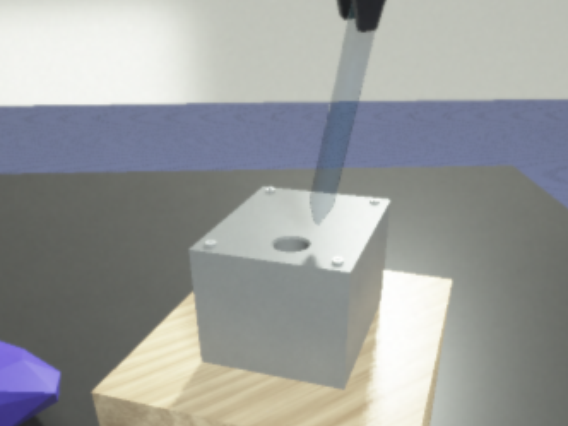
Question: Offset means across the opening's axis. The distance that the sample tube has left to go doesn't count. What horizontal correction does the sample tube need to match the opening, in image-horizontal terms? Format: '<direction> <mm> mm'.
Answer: left 9.0 mm

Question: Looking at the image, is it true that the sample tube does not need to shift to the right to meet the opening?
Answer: Yes

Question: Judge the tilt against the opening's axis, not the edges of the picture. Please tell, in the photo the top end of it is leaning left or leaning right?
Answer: right

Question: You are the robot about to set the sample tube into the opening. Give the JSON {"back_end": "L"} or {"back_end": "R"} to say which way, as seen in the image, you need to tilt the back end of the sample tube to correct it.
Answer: {"back_end": "L"}
